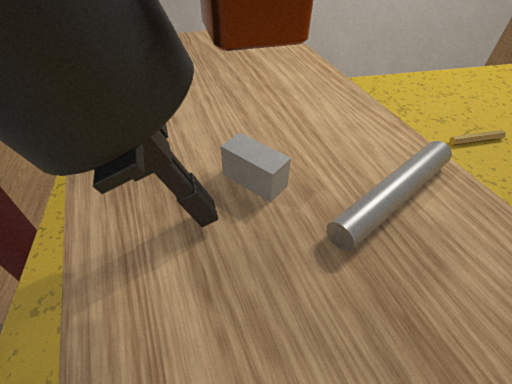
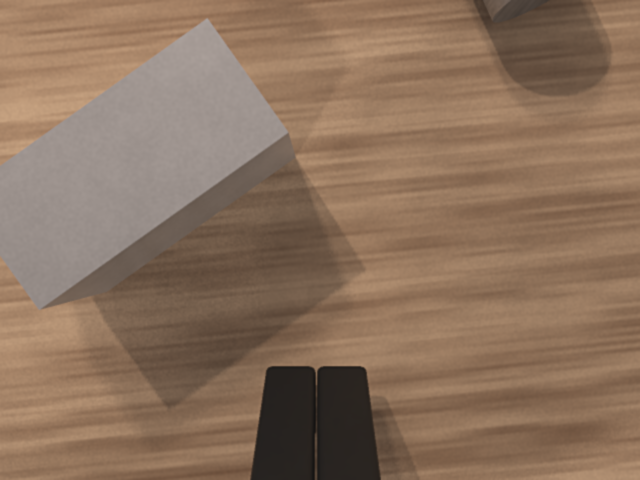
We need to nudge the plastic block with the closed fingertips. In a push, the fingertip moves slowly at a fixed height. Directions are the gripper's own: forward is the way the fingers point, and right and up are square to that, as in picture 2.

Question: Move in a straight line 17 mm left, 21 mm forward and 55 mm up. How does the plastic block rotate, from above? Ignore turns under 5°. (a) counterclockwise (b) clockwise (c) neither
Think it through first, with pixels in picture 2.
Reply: The push goes from [316, 393] to [233, 97].
In picture 2, it goes mostly up.
The center of mass is at [150, 174]. Projected to the push's height, it's at [160, 177].
The push's line passes right of the center of mass.
Pushing up, right of the center of mass, turns it counterclockwise.
Answer: a
